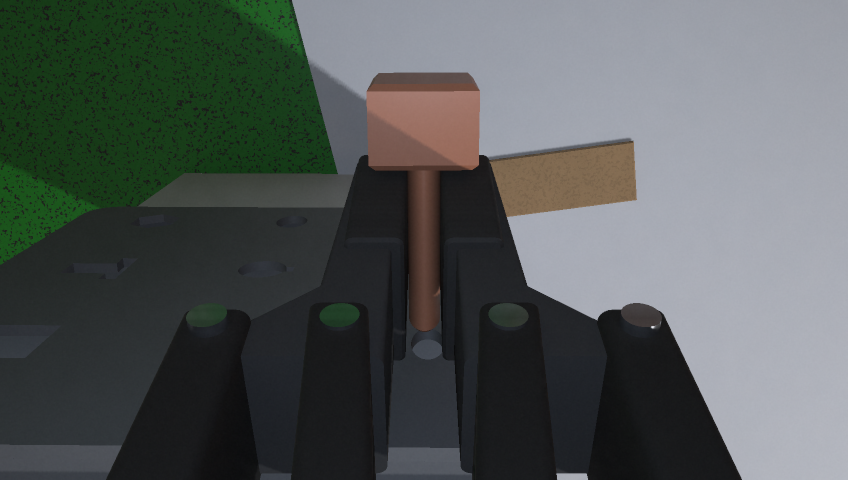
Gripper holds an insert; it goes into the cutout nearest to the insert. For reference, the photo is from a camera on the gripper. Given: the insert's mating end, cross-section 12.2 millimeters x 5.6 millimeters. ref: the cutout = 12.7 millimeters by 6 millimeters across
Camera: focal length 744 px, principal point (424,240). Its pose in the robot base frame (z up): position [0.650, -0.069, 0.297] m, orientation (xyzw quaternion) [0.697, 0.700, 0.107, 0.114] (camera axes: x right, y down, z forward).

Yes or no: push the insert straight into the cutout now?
No. Shift the insert 0.6 mm right and 0.5 mm to the near side. Then guide it straight in.
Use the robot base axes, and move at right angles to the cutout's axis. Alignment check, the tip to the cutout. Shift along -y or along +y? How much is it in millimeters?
+y, 0.6 mm
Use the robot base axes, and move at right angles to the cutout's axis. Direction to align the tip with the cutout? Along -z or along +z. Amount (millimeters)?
+z, 0.5 mm
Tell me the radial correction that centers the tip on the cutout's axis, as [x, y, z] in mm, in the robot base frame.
[0.0, 0.6, 0.5]
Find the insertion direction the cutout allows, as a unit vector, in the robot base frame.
[1.00, 0.00, 0.00]
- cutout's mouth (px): (427,343)
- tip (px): (424,318)
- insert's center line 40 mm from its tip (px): (423,92)
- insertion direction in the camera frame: [0.00, 0.95, 0.31]
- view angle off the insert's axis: 65°
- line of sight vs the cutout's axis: 64°
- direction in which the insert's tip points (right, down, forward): [0.01, 0.95, 0.33]
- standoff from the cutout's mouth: 4.7 mm
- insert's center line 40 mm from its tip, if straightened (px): (425,92)
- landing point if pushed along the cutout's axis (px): (424,341)
